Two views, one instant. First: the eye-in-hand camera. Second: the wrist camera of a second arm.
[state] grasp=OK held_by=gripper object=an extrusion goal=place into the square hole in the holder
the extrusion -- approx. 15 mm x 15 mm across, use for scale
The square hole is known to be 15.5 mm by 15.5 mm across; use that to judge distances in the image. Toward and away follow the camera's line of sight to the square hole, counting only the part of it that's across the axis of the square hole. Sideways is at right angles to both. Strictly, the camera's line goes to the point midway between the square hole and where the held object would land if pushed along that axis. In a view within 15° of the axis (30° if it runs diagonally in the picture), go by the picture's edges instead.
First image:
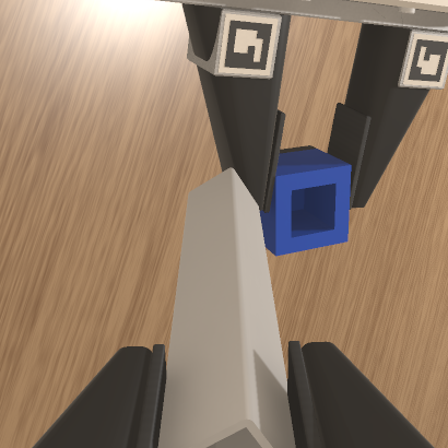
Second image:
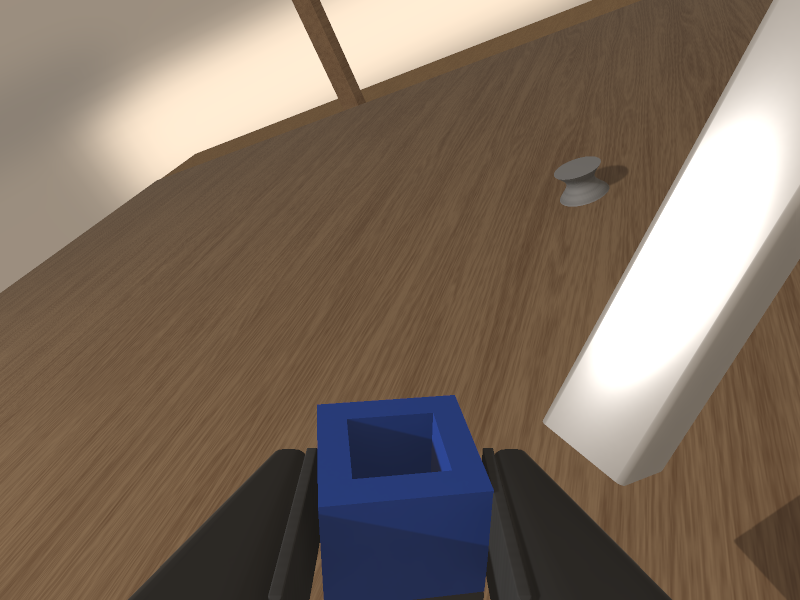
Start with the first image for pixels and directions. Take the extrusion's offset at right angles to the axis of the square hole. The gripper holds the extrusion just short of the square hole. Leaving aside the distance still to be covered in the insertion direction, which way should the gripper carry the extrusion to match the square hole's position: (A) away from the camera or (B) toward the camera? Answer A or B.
A
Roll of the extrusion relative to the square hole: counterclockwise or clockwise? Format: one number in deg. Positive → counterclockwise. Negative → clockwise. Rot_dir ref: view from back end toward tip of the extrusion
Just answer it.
31
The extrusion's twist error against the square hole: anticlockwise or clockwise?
The twist error is anticlockwise.
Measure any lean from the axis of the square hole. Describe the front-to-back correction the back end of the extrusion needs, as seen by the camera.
Leaning away from the camera
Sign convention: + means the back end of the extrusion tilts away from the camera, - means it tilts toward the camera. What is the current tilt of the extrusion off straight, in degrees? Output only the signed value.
-16
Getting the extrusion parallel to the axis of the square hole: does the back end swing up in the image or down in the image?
up
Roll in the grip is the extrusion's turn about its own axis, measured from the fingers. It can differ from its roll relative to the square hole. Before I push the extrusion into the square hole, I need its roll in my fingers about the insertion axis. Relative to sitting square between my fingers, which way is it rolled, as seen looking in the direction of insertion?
Counterclockwise
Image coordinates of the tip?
(223, 201)
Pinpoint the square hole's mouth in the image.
(313, 210)
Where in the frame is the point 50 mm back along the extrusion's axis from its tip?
(225, 290)
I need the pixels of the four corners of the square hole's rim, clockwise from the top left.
(291, 190), (336, 183), (334, 229), (290, 237)
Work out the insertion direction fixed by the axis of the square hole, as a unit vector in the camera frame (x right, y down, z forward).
[-0.38, -0.29, 0.88]
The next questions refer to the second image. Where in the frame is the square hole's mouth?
(396, 443)
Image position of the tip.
(602, 445)
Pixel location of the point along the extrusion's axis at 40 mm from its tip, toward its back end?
(744, 207)
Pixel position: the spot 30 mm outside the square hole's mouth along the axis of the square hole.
(397, 274)
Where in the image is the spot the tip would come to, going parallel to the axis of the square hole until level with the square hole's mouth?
(598, 464)
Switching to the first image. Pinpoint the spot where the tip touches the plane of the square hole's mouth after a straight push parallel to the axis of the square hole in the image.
(218, 197)
